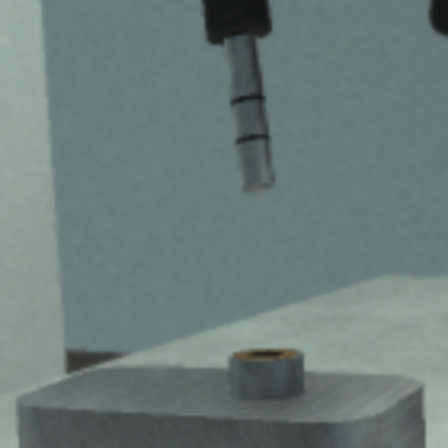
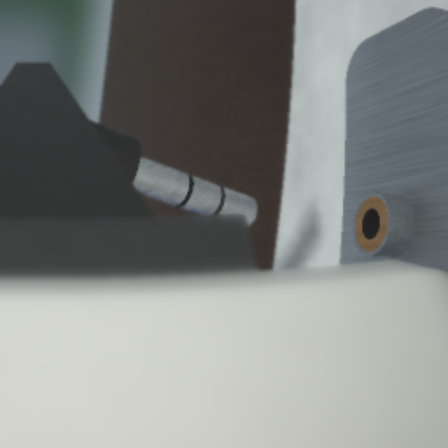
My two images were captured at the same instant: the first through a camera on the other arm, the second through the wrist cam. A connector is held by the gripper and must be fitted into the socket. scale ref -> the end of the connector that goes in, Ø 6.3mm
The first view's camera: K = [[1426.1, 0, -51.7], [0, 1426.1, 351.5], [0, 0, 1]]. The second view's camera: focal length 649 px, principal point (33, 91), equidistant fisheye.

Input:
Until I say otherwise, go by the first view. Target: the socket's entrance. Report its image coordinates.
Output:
(265, 354)
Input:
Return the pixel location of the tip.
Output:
(258, 191)
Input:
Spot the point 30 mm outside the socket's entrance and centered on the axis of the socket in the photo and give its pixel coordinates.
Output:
(258, 195)
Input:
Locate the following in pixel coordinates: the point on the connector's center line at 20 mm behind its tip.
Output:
(245, 86)
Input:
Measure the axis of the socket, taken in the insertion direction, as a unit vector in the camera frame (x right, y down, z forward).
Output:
[0.08, 0.98, 0.16]
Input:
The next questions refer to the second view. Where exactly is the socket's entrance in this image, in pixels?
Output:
(370, 224)
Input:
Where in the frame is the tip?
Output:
(249, 213)
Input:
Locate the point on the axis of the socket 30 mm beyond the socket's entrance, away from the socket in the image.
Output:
(253, 213)
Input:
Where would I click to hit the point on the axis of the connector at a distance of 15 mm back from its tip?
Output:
(190, 192)
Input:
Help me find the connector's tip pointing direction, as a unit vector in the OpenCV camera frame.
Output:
[0.90, 0.35, 0.26]
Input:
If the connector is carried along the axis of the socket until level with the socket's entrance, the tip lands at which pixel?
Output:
(371, 224)
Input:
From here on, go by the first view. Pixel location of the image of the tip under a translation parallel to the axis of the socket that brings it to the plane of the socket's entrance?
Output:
(266, 354)
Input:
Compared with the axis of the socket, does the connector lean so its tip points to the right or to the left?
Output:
Right
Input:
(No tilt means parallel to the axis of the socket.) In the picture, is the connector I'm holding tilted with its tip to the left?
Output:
No
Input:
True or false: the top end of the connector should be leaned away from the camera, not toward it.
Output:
False
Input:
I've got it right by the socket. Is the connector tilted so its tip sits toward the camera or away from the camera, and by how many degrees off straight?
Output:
Tip toward the camera, 14.4°
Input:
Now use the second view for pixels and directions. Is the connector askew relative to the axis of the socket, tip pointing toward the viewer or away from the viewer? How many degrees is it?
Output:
10.7° away
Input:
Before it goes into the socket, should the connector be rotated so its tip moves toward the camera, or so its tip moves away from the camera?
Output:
It should be rotated so its tip moves toward the camera.
